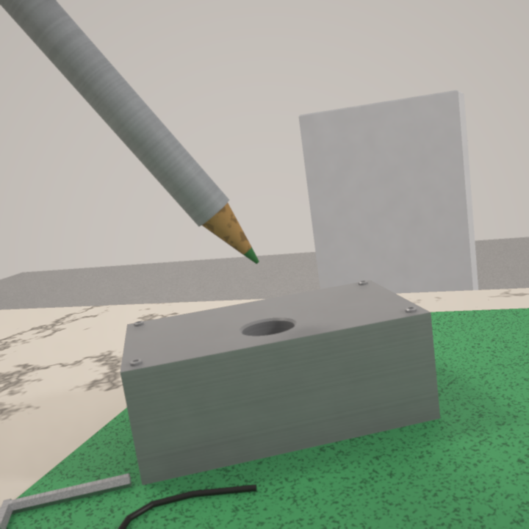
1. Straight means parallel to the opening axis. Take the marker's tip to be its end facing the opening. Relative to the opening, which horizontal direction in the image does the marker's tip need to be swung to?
Left

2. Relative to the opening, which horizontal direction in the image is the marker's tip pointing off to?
Right

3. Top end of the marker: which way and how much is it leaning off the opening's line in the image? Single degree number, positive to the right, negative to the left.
-33°

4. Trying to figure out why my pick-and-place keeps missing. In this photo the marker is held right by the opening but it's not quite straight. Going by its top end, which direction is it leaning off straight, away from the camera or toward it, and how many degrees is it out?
Toward the camera, 2°

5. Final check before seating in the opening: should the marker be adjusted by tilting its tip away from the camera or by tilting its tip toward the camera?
It should be adjusted by tilting its tip 2° toward the camera.

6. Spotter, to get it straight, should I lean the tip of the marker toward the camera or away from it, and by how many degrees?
Toward the camera, 2°
